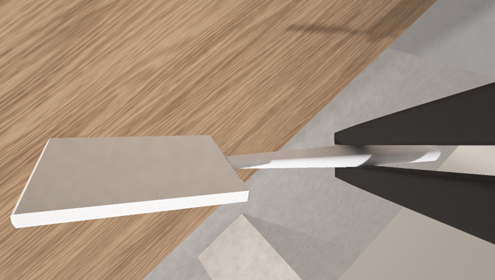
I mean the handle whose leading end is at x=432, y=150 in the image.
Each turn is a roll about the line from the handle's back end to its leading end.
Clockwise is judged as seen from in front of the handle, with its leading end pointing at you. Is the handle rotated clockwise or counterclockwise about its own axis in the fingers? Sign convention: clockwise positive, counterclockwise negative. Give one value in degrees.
-24
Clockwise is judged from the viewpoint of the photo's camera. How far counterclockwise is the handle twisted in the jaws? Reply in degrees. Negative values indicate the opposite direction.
-24
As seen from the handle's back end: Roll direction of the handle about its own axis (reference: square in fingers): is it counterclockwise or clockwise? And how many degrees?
clockwise, 24°
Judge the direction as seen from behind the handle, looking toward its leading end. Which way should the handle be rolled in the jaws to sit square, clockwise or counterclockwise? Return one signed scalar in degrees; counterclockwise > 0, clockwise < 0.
24
